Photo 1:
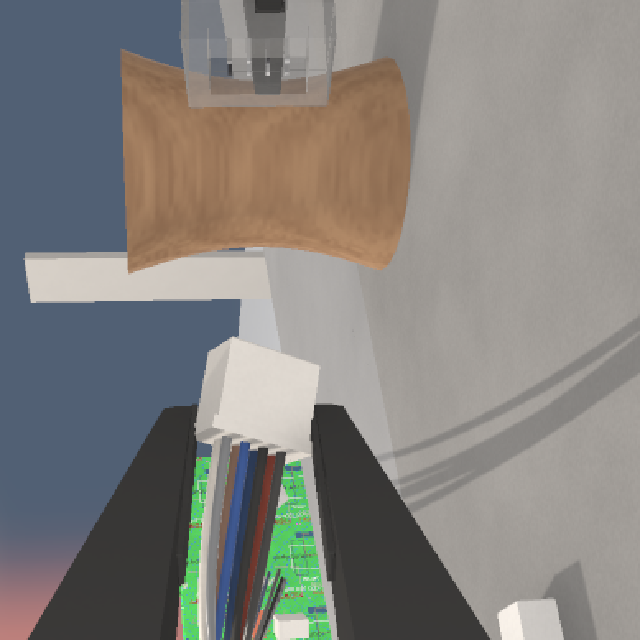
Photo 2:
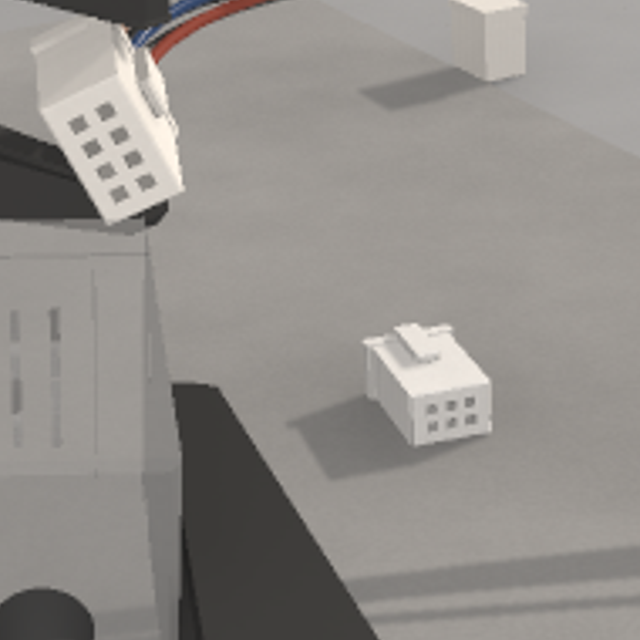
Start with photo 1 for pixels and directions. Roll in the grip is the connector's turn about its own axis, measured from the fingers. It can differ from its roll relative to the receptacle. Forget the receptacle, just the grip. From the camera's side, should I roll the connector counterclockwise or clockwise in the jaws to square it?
counterclockwise
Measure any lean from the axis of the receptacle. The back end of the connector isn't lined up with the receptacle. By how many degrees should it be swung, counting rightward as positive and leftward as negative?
+9°
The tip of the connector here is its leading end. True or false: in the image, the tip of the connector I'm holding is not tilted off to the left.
True
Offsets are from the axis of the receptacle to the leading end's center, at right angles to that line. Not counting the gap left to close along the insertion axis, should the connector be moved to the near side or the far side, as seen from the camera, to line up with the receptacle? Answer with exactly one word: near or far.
near
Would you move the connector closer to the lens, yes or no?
Yes
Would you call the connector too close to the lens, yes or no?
No
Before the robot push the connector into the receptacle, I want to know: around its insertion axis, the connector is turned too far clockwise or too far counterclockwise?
Too far clockwise
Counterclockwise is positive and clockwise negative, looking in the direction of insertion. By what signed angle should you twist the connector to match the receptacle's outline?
+27°
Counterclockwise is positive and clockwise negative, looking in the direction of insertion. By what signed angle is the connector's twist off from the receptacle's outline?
-27°
